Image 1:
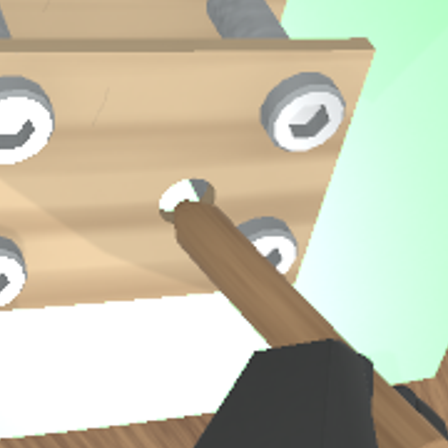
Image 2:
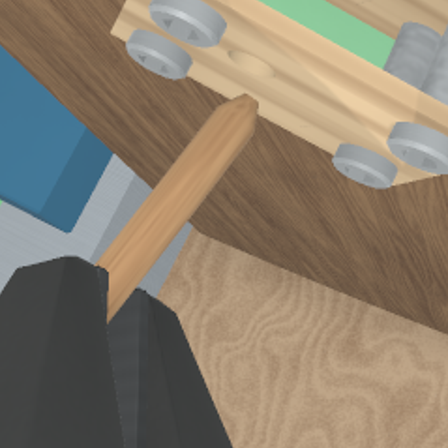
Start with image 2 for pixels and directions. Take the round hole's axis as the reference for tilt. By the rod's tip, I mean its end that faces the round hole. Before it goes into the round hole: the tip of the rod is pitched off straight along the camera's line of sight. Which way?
Toward the lens
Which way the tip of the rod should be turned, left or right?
It should be turned to the left.
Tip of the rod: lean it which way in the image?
Left
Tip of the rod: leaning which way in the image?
Right
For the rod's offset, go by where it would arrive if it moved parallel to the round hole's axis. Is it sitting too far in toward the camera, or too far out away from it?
Too far out away from it
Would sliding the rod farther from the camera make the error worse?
Yes
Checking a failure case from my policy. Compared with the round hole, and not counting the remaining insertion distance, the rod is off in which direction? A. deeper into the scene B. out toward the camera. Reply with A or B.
A
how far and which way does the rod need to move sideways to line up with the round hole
1.4 mm left
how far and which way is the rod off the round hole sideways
1.4 mm right
